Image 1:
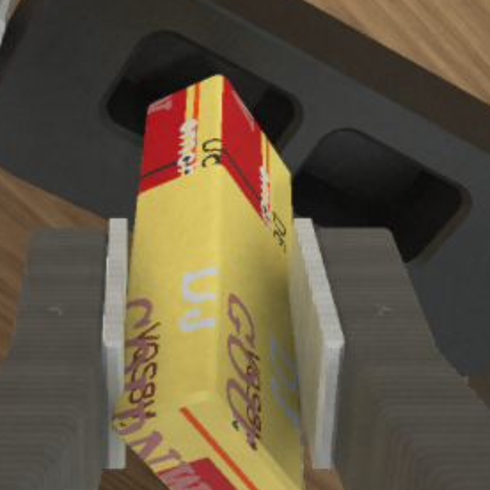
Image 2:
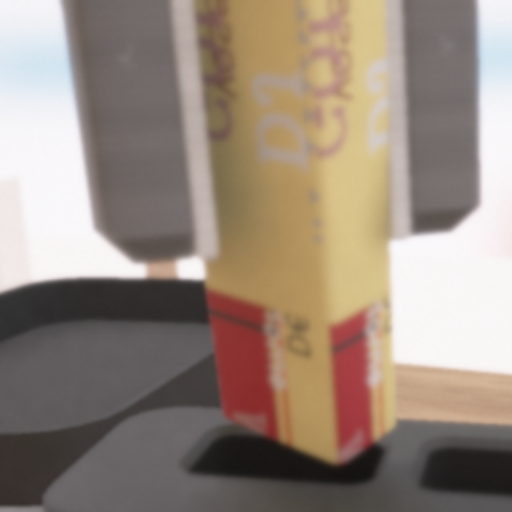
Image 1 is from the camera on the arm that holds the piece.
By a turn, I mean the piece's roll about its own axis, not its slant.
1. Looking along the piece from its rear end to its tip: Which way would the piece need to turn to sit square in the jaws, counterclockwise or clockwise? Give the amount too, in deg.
31° clockwise

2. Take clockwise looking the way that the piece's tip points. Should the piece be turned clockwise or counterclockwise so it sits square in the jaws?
Clockwise
